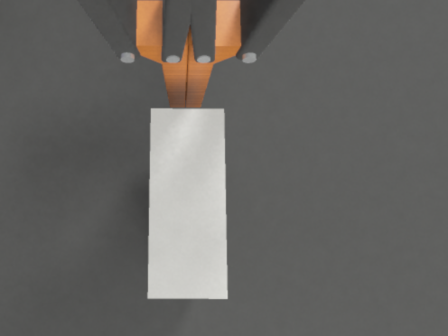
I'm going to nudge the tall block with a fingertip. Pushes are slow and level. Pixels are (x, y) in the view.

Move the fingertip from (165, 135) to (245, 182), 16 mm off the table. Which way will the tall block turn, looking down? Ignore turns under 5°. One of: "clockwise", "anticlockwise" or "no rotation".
clockwise
